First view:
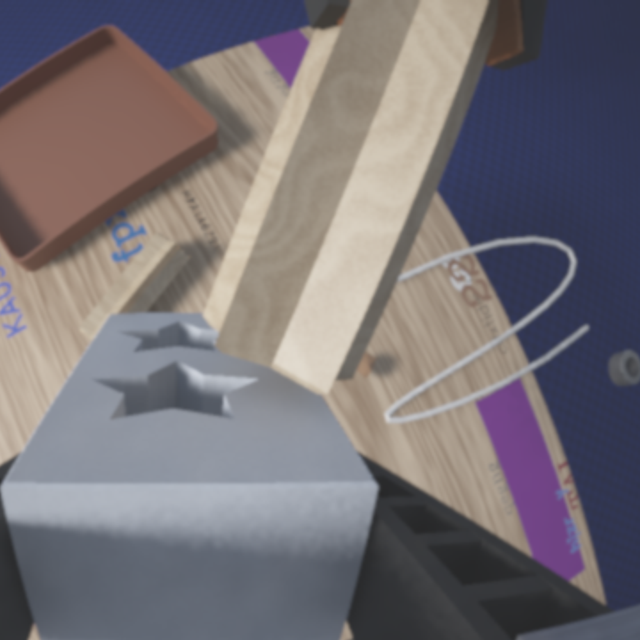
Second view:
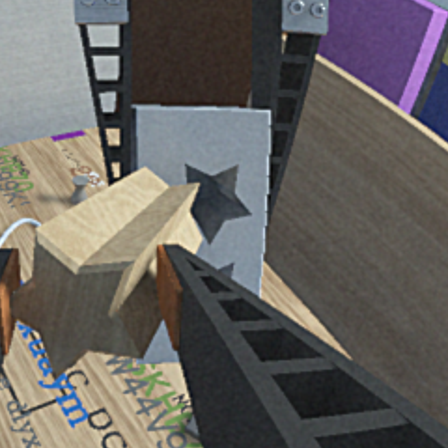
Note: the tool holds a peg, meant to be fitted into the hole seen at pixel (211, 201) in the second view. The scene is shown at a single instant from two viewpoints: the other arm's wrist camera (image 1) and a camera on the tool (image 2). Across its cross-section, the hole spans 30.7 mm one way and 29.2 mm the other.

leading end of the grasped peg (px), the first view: (274, 357)
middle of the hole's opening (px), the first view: (174, 388)
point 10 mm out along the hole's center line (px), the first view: (173, 332)
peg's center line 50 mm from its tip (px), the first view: (381, 98)
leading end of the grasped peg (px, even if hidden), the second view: (163, 210)
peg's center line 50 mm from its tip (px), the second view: (124, 252)
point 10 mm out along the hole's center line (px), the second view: (218, 207)
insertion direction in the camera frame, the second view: [-0.04, -0.33, 0.94]
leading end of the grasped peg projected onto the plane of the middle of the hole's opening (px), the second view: (161, 207)
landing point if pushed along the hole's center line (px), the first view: (272, 384)

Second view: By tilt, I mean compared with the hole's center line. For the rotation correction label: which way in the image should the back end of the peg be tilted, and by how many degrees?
Right, 19.2°

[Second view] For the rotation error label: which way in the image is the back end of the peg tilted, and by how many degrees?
Left, 19.2°

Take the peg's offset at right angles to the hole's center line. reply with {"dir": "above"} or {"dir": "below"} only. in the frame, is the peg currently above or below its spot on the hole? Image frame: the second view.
{"dir": "below"}

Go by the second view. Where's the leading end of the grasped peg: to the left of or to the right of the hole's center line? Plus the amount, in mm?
left, 17.5 mm

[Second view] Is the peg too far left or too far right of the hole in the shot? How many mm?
Left, 17.5 mm

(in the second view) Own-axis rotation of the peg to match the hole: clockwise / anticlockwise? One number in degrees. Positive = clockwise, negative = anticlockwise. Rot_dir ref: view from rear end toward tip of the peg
-13.9
